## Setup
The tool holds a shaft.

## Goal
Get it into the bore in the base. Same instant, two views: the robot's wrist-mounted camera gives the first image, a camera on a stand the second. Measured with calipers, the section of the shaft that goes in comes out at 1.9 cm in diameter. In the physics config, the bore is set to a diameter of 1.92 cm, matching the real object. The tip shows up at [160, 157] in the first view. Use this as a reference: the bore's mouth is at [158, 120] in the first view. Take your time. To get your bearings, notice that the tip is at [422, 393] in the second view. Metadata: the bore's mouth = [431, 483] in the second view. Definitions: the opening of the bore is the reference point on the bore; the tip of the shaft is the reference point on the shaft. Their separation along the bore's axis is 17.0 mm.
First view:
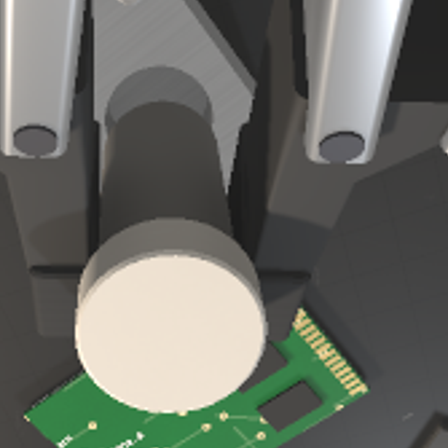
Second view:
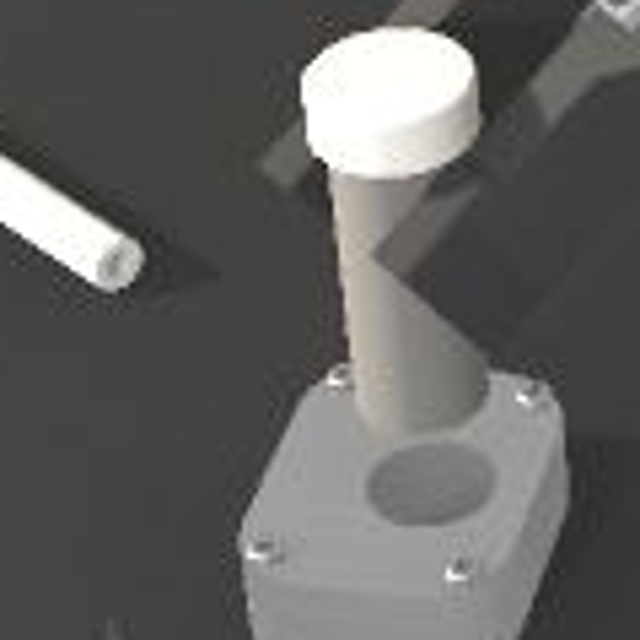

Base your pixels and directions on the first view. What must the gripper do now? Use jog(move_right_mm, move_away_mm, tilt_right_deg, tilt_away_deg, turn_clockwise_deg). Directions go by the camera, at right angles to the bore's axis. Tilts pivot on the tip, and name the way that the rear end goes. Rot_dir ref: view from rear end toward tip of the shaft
jog(0.0, 0.0, 0, 0, 0)
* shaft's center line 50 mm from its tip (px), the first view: [169, 312]
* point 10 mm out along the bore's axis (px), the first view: [160, 141]
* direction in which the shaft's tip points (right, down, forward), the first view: [0.02, -0.59, 0.81]
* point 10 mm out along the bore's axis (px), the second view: [426, 431]
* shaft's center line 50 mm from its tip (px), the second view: [393, 110]
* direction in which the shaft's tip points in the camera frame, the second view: [-0.04, 0.83, 0.55]
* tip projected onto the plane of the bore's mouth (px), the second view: [431, 483]
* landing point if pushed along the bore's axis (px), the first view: [158, 120]

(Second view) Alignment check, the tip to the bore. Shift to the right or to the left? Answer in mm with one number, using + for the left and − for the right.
0.0

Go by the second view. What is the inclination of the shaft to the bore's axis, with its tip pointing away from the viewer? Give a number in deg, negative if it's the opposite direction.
0
